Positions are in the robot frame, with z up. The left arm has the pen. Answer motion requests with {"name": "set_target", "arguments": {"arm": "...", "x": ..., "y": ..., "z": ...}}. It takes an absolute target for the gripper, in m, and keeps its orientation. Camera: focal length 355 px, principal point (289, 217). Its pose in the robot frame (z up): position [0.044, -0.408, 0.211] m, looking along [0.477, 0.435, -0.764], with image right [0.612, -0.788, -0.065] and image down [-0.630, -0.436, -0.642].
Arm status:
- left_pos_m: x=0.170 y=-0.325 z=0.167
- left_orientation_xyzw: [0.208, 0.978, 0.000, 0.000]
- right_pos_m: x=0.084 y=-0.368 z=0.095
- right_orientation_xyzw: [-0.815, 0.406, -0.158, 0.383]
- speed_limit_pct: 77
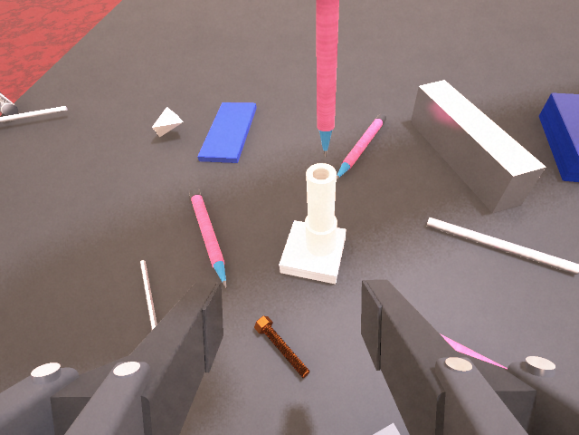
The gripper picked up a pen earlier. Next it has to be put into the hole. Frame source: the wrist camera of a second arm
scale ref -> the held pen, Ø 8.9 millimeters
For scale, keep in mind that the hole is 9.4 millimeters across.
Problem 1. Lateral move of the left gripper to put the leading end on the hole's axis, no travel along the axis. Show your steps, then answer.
Now at x=0.170 y=-0.325 z=0.167
Move by x=-0.008 y=-0.002 z=0.000
x: 0.170 - 0.008 = 0.162
y: -0.325 - 0.002 = -0.327
z: 0.167 + 0.000 = 0.167
So: {"name": "set_target", "arguments": {"arm": "left", "x": 0.162, "y": -0.327, "z": 0.167}}

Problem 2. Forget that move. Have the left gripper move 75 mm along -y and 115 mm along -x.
{"name": "set_target", "arguments": {"arm": "left", "x": 0.055, "y": -0.400, "z": 0.167}}

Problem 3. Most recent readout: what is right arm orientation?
[-0.815, 0.406, -0.158, 0.383]
